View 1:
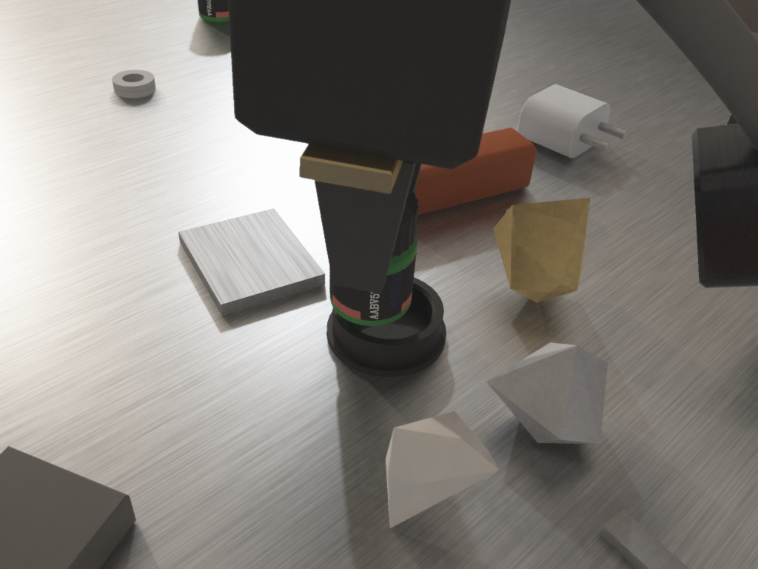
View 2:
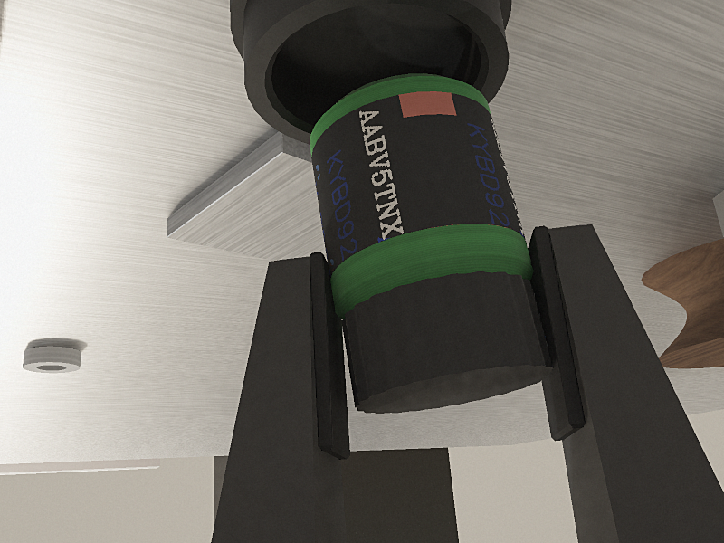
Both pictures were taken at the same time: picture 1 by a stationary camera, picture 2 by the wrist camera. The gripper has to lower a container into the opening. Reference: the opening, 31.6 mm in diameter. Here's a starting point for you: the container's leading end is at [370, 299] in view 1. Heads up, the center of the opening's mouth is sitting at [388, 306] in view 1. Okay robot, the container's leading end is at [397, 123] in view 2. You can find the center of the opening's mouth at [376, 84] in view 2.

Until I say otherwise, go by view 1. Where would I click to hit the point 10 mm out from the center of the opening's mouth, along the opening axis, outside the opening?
[390, 284]
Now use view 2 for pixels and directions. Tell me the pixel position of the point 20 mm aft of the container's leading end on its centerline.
[421, 238]
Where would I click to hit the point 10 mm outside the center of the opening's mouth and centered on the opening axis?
[382, 141]
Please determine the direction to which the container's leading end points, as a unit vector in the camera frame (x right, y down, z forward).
[-0.16, -0.92, 0.35]
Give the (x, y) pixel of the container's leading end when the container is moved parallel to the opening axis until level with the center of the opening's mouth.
[395, 104]
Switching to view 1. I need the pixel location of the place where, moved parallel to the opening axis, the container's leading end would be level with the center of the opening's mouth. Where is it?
[370, 307]
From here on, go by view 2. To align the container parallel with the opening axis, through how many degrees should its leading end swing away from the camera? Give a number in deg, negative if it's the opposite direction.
-1
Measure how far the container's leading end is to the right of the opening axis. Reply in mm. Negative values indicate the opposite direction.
3
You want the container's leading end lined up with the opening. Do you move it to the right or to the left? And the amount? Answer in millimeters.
3 mm left
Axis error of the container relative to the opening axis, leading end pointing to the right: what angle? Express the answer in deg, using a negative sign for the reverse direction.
-5
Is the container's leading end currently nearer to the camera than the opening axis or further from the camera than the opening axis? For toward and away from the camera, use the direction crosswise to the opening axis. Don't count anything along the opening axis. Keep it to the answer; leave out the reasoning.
Further
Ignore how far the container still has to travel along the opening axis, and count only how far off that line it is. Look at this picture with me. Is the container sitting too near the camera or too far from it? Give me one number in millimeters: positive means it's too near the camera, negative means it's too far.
-6 mm
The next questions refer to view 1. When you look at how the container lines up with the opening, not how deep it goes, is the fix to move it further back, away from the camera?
Yes
